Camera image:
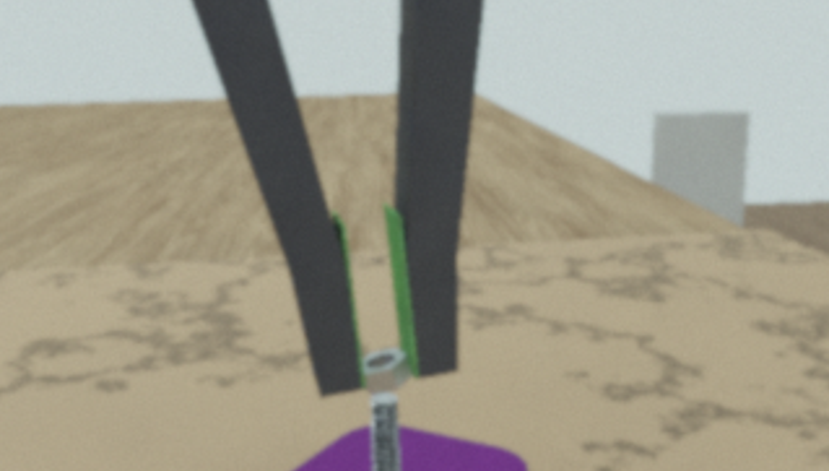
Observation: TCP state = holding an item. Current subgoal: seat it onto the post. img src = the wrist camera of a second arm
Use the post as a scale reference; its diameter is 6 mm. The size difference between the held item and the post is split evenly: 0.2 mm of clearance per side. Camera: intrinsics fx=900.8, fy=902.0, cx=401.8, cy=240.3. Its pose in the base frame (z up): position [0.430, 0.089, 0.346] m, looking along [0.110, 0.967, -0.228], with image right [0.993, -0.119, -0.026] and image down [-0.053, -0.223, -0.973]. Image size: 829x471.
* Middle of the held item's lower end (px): (387, 382)
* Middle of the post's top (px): (384, 398)
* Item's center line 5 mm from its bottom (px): (380, 361)
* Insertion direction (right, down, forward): [0.03, 0.97, 0.23]
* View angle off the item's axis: 65°
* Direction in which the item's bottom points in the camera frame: [0.27, 0.92, 0.29]

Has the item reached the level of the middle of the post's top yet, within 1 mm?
No
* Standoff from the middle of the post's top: 5 mm

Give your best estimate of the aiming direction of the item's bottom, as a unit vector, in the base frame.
[0.25, 0.04, -0.97]

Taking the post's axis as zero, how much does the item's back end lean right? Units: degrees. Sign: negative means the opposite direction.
-14

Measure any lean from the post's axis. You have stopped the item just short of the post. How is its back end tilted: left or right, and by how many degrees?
Left, 14°

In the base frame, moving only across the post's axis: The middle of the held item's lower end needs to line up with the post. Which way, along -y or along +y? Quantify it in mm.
4 mm +y

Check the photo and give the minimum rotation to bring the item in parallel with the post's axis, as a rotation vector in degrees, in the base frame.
[-3, 15, 0]

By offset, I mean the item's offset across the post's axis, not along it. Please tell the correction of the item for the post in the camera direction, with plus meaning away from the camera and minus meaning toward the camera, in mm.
+4 mm

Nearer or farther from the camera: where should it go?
farther
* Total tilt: 15°
